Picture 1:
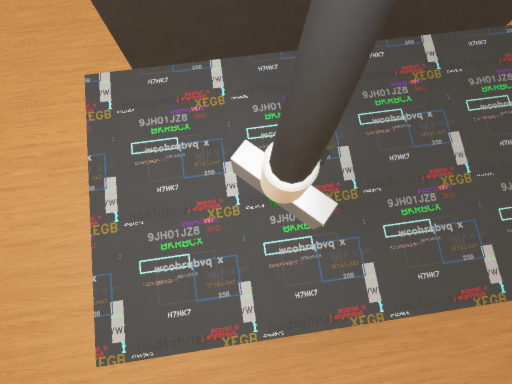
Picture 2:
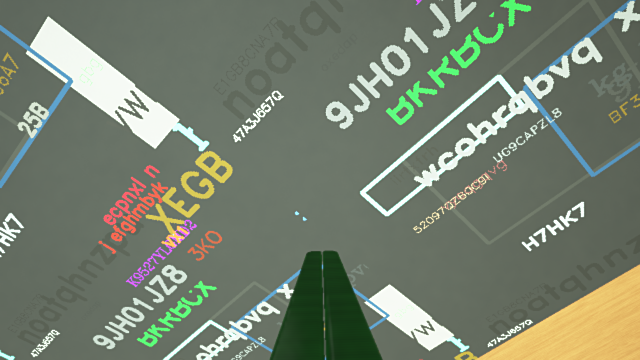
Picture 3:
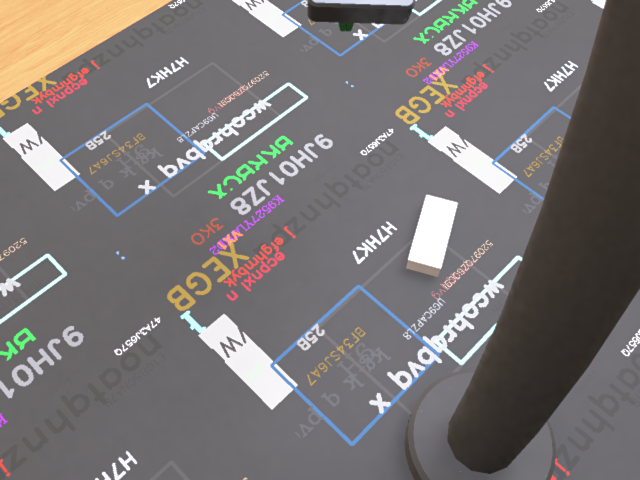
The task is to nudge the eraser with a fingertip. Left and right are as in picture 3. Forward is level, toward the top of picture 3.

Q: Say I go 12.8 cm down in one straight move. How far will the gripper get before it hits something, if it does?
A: About 12.3 cm
